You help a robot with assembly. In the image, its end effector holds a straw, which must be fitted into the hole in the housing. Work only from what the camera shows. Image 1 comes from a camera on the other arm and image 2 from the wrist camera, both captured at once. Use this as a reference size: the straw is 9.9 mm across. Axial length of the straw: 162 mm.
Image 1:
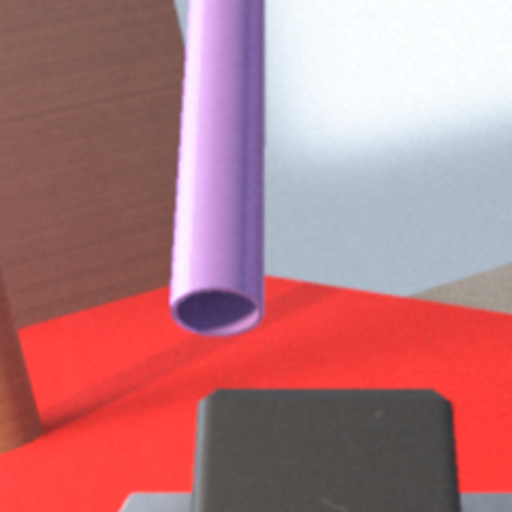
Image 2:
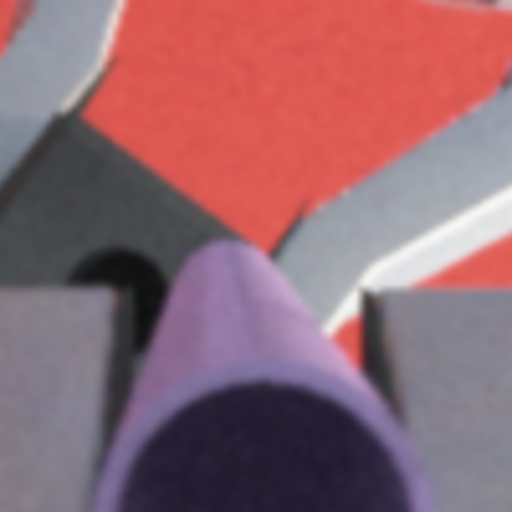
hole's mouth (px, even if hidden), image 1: (294,430)
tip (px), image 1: (217,312)
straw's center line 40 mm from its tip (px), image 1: (226,45)
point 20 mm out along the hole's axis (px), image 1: (295,270)
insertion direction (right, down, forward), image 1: [0.00, 0.85, -0.53]
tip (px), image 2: (228,297)
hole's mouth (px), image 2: (116,303)
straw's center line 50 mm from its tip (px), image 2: (232,326)
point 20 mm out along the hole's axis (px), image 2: (108,304)
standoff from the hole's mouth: 10.5 mm
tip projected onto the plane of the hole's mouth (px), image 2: (227,297)
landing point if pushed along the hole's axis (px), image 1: (212,403)
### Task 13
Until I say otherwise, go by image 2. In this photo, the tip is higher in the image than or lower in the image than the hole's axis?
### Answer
higher
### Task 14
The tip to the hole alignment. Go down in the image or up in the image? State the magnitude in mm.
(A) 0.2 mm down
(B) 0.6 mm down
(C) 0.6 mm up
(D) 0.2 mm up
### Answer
B
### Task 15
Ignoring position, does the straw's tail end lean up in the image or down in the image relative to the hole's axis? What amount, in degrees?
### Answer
down, 2 degrees
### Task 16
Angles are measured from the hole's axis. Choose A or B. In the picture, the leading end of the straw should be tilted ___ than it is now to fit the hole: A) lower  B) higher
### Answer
A
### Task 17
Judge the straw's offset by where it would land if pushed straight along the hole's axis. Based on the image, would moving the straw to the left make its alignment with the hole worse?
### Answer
No
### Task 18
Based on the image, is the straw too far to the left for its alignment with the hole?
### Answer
No
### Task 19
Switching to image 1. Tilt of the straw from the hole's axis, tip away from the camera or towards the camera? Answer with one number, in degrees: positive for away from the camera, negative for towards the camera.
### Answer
-2
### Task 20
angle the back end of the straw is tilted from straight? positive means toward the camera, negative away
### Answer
-2°
